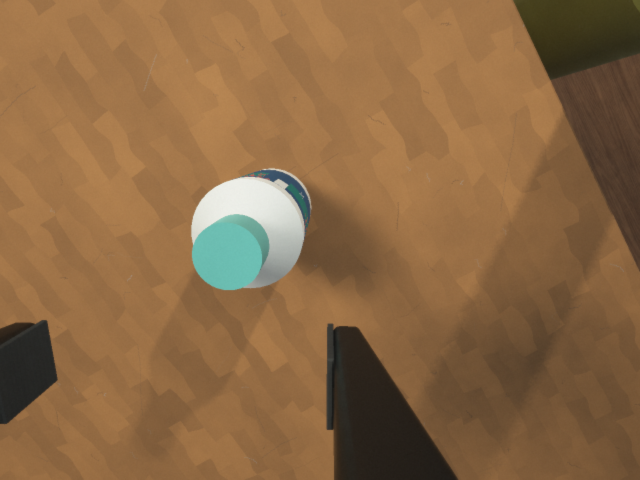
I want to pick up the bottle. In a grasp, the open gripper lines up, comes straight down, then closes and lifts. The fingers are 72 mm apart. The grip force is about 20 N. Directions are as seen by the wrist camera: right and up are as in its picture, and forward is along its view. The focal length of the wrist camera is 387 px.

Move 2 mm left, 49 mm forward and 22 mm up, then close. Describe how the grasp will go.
The fingers miss it, and close on air.

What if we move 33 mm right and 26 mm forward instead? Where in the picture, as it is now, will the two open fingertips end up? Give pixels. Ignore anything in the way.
(209, 327) and (427, 330)

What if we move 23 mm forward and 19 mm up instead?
(102, 271) and (325, 272)

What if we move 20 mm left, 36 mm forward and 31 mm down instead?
(67, 409) and (269, 413)

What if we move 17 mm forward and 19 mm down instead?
(92, 396) and (326, 399)

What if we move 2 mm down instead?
(53, 356) and (327, 360)

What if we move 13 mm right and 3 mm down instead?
(102, 363) and (377, 366)

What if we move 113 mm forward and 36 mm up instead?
(193, 226) and (323, 227)

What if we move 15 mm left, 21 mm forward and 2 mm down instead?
(52, 337) and (277, 340)
